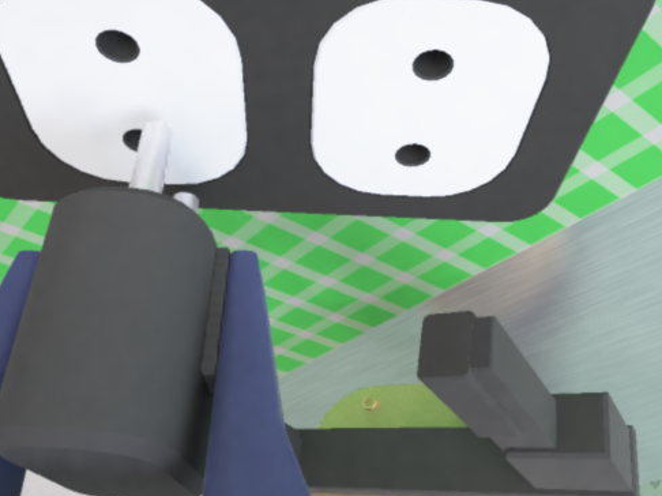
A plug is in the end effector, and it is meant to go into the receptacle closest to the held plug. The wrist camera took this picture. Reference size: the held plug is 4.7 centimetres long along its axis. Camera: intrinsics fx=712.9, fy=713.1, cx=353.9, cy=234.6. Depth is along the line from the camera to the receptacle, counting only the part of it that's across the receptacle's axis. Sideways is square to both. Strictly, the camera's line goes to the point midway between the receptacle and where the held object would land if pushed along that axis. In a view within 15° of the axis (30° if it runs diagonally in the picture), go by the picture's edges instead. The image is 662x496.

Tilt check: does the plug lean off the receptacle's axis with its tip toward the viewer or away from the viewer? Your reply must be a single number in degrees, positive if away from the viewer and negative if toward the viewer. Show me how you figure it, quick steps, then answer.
If it were straight, the plug would be seen about 52° from end-on
It's seen about 58° from end-on
Its rear end leans 58 - 52 = 6° away from the viewer, so its tip points toward the viewer
So: -6
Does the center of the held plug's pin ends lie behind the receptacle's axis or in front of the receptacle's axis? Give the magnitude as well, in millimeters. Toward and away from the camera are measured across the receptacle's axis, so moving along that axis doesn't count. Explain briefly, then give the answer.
Tip at (173, 165), receptacle at (130, 97)
Gap along the axis ≈ 2.4 mm
Pushed straight in, it lands at (176, 153)
Its miss has a component of 43.7 px away from the viewer
Scale that way ≈ 4.32 px/mm
Offset = 43.7 / 4.32 = 10.1 mm
So: 10.1 mm behind
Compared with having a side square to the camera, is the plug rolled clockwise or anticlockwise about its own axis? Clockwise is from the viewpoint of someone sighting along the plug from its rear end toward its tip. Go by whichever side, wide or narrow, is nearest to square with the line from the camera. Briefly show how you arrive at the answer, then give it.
Across its tip, its midline runs from (160, 164) to (187, 165)
Square to the camera, that would run from (160, 162) to (187, 168)
So it's rolled about 19° anticlockwise
So: anticlockwise
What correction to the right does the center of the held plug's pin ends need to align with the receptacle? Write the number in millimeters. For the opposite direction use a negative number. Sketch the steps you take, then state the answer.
Tip at (173, 165), receptacle at (130, 97)
Gap along the axis ≈ 2.4 mm
Pushed straight in, it lands at (176, 153)
Its miss has a component of 55.8 px to the right
Scale that way ≈ 6.9 px/mm
Offset = 55.8 / 6.9 = 8.1 mm
So: -8.1
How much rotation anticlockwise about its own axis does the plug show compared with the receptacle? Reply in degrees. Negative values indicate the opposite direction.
4
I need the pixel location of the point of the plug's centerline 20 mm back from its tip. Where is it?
(150, 280)
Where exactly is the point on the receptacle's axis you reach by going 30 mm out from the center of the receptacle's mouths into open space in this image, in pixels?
(87, 276)
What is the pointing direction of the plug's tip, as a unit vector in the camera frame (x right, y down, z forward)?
[0.05, -0.88, 0.48]
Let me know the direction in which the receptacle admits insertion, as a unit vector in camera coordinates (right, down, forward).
[0.00, -0.83, 0.56]
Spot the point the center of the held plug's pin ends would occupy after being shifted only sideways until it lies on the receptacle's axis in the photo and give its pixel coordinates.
(127, 109)
